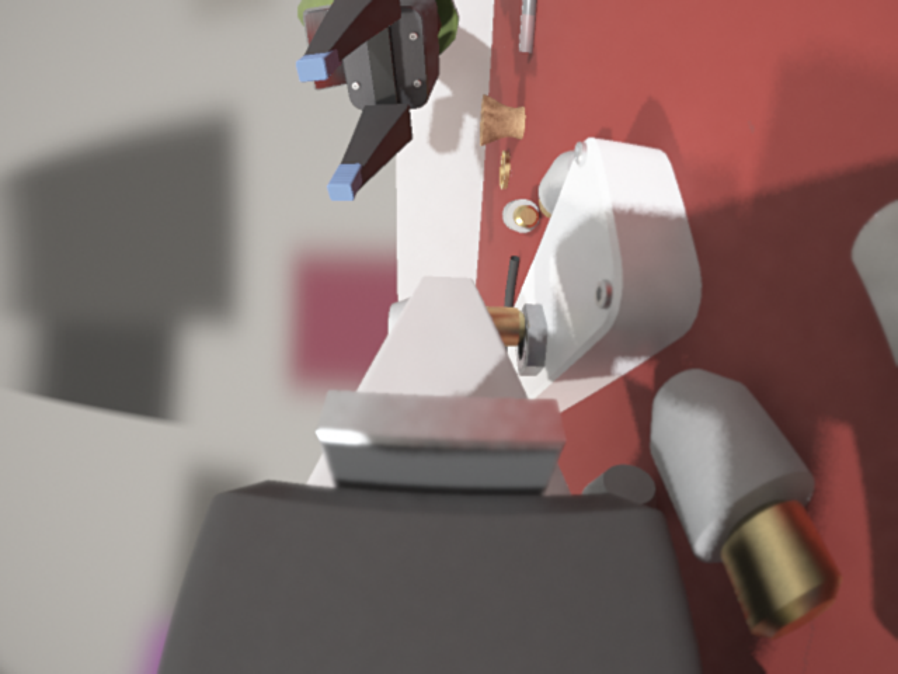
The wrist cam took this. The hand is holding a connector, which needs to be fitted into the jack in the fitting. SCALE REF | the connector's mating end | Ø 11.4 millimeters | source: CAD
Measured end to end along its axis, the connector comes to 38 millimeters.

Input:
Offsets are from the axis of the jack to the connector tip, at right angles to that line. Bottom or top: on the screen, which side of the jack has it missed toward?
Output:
top

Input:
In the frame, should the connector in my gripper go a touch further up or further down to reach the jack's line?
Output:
down

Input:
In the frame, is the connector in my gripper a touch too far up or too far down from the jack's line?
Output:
up
